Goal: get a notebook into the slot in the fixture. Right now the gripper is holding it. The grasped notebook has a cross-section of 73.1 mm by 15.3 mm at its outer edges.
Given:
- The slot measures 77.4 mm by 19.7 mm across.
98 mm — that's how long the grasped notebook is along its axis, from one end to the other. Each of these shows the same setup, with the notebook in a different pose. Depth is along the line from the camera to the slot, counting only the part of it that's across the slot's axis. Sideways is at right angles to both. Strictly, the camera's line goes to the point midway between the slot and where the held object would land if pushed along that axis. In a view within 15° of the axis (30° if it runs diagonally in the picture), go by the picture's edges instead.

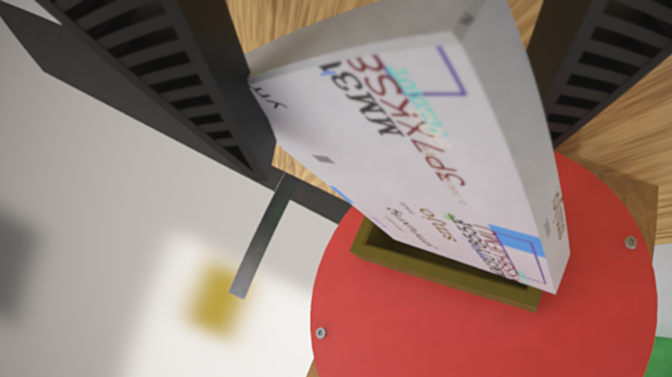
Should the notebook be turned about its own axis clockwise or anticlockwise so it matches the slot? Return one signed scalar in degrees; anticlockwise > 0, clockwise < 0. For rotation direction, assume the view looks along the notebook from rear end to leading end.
+6

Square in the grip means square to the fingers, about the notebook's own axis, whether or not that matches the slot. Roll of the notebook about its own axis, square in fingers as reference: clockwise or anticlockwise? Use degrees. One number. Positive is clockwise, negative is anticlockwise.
+32

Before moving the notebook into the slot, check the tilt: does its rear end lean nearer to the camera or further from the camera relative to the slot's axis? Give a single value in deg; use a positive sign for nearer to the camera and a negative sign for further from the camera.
-6

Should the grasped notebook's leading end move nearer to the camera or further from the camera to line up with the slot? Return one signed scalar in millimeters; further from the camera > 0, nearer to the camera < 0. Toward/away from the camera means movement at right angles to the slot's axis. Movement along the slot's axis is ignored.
+12

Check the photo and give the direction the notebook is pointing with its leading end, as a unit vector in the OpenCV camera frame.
[0.52, 0.39, 0.76]

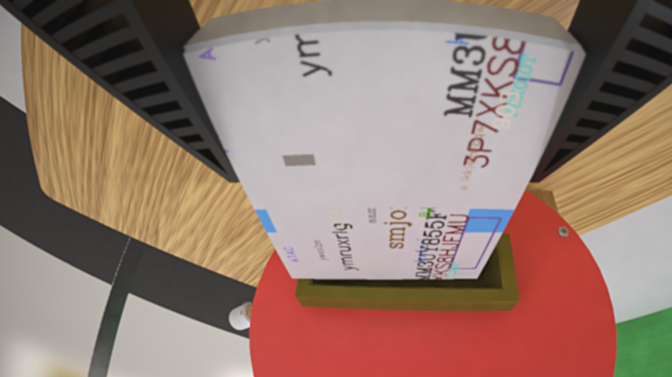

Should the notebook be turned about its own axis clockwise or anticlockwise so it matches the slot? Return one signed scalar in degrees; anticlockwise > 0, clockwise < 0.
-3

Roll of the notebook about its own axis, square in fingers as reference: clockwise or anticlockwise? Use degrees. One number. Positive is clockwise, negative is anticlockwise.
0

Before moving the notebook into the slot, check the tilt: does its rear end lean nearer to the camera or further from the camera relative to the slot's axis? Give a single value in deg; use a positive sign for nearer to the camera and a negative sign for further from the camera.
+1

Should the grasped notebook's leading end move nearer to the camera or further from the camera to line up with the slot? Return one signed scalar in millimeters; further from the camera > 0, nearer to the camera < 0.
+1

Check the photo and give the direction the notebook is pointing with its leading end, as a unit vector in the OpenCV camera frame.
[0.00, 0.50, 0.87]

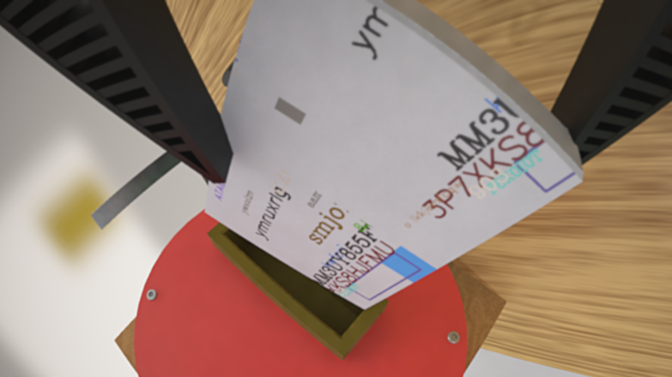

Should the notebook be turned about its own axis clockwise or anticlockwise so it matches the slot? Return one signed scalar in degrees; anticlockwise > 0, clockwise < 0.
-18

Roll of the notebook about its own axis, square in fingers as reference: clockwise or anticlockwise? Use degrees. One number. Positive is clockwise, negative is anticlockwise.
+20

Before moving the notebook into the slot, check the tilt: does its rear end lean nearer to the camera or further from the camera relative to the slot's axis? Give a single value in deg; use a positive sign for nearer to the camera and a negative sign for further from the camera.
+9

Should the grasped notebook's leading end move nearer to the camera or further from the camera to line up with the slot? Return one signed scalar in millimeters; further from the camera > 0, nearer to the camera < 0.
+5

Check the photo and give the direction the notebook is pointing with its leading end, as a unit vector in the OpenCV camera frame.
[-0.50, 0.40, 0.77]

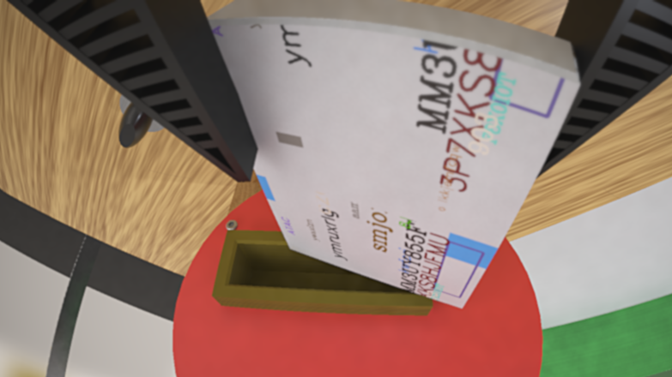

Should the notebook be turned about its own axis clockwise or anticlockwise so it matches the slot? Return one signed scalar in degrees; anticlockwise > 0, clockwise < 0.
+21

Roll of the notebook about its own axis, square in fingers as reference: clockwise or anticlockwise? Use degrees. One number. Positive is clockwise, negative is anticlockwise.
+21

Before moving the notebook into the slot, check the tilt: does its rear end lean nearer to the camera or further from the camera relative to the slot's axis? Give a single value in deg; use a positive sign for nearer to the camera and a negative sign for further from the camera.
0

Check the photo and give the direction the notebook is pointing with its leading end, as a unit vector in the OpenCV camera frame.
[0.00, 0.50, 0.87]
